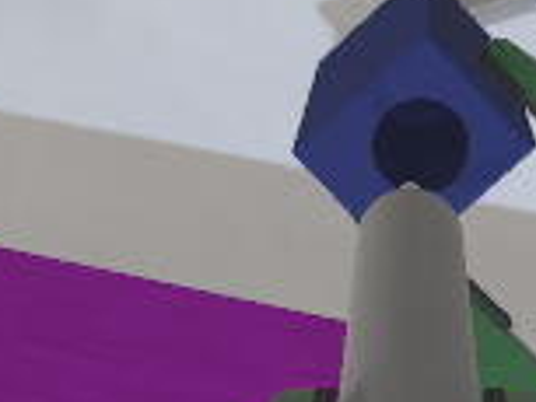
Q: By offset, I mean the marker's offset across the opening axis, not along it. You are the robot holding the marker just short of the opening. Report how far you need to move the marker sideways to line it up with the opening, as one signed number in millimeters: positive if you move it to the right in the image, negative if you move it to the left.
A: +1.5 mm
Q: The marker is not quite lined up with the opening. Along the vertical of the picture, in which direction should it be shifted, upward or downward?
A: Upward
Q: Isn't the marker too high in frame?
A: No
